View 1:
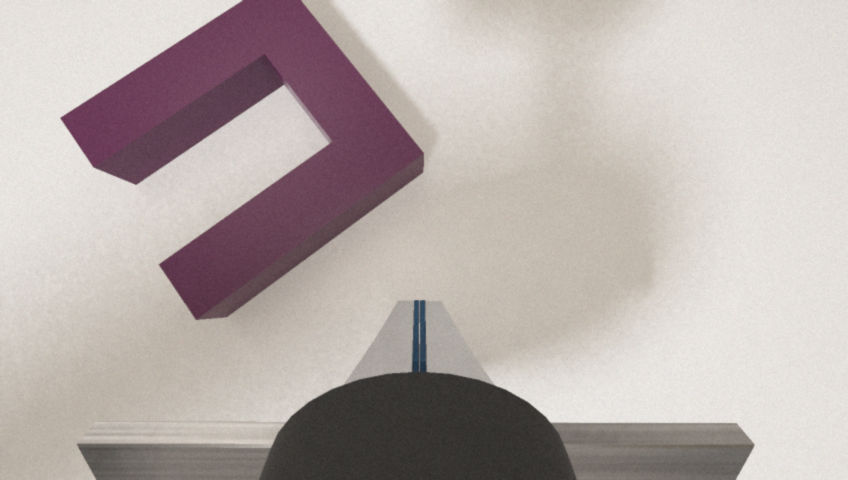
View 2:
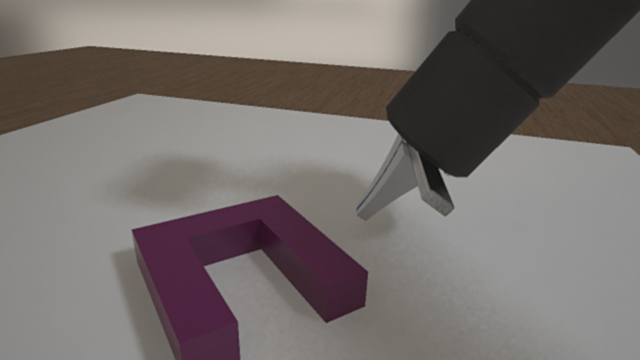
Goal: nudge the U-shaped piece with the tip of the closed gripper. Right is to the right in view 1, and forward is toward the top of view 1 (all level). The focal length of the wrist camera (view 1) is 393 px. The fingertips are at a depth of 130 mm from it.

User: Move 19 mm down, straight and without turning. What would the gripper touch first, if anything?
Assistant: The table

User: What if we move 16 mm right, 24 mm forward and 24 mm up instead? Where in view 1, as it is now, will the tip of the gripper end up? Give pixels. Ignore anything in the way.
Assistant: [476, 220]

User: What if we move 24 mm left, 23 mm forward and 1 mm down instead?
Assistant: [350, 238]

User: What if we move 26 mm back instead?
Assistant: [419, 391]

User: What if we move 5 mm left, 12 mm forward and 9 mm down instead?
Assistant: [405, 273]
